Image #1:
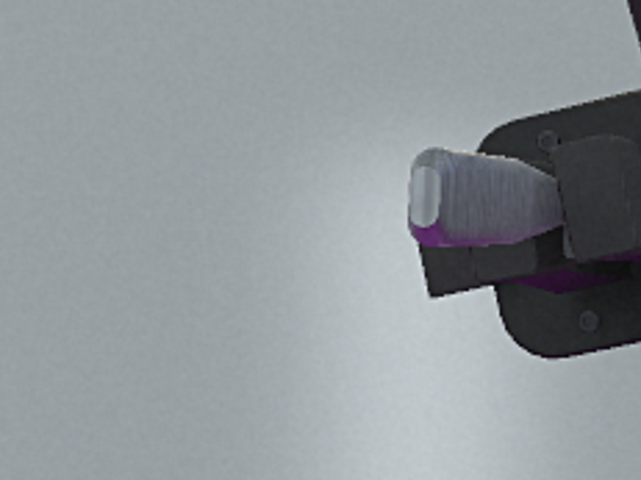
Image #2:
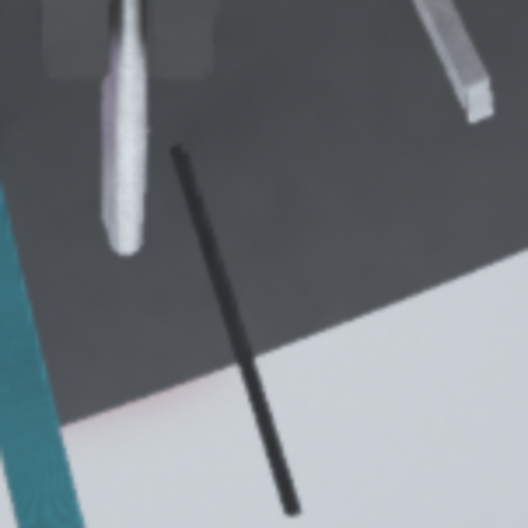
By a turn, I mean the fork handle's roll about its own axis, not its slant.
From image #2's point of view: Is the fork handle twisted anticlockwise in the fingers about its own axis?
yes
